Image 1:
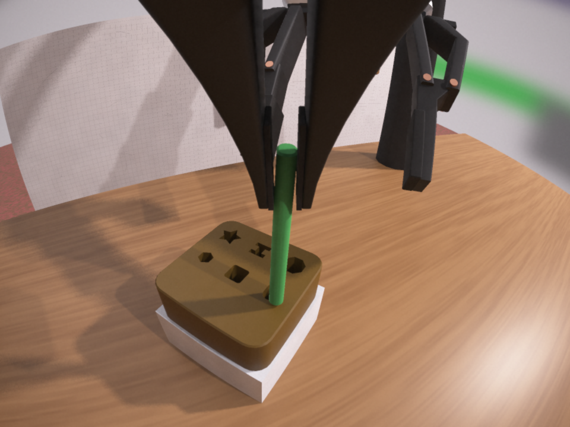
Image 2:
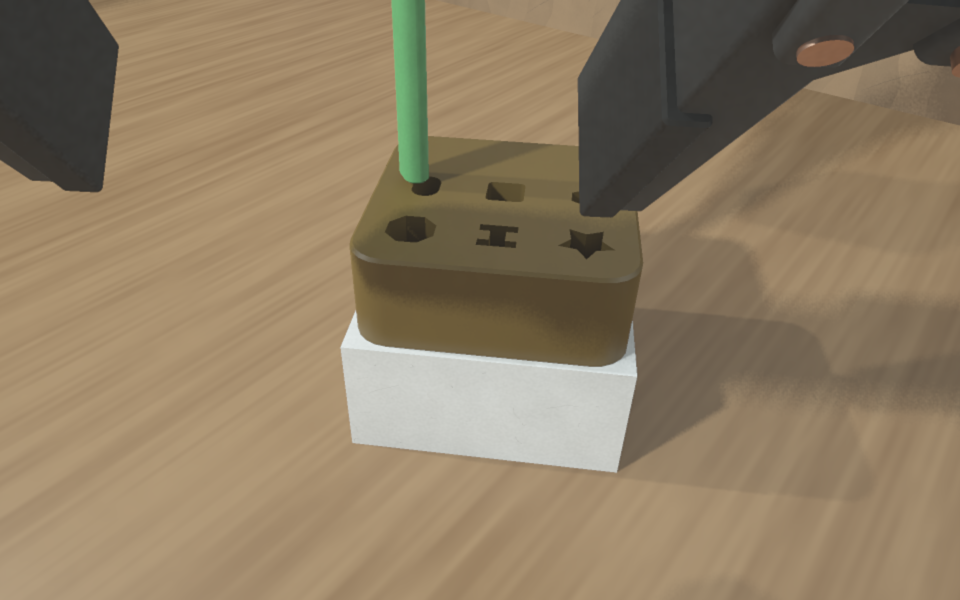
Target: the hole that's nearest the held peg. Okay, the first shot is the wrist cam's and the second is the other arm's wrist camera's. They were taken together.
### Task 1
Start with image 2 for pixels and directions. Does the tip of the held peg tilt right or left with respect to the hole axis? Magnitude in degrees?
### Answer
0°
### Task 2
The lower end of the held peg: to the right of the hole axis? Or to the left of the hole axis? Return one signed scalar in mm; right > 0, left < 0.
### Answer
-3.0
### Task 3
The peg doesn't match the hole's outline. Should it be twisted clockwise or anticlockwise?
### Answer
clockwise
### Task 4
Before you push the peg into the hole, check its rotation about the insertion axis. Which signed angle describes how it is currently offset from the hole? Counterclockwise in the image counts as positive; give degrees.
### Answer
+30°
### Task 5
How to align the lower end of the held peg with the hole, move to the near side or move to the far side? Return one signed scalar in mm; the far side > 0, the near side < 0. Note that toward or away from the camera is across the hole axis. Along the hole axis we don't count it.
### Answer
-3.4
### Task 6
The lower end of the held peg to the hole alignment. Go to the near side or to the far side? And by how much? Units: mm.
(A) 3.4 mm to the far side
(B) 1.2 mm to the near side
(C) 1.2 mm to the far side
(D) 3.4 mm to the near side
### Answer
D
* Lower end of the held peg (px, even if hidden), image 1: (276, 297)
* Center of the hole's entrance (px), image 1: (272, 291)
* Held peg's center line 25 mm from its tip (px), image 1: (279, 257)
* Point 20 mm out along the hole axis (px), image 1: (274, 261)
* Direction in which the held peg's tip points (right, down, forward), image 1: [-0.07, 0.82, 0.57]
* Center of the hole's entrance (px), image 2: (426, 185)
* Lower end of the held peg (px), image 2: (414, 176)
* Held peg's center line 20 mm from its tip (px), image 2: (411, 101)
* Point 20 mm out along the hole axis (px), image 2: (424, 110)
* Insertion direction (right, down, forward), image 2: [-0.01, 0.80, 0.60]
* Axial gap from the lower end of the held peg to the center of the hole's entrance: 1.1 mm
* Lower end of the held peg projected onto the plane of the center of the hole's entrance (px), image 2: (414, 179)
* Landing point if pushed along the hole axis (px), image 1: (276, 299)
